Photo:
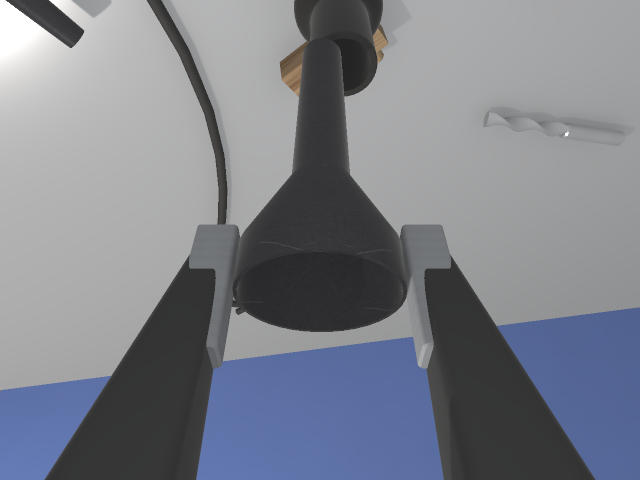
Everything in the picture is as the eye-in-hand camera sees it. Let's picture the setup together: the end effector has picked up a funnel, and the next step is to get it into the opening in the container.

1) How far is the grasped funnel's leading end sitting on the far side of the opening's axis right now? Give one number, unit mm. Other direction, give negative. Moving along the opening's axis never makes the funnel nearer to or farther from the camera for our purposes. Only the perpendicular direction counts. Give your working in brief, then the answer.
Leading end at x=322, y=55, opening at x=343, y=65
Gap along the axis ≈ 3.5 mm
Pushed straight in, it lands at x=321, y=50
Its miss has a component of 16.7 px nearer to the camera
Scale that way ≈ 3.2 px/mm
Offset = 16.7 / 3.2 = 5.2 mm
Answer: -5.2

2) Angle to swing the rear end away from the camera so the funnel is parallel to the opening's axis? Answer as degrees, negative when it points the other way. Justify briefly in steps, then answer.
If it were straight, the funnel would be seen about 23° from end-on
It's seen about 35° from end-on
Its rear end leans 35 - 23 = 12° further from the camera, so its leading end points nearer to the camera
Answer: -12

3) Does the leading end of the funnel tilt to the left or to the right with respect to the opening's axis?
right
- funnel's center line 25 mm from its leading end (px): x=321, y=112
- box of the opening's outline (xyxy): [316, 38, 370, 91]
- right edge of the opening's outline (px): x=370, y=63
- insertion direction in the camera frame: [0.00, -0.70, 0.72]
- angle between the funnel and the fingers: 11°
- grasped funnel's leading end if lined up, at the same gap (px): x=344, y=70
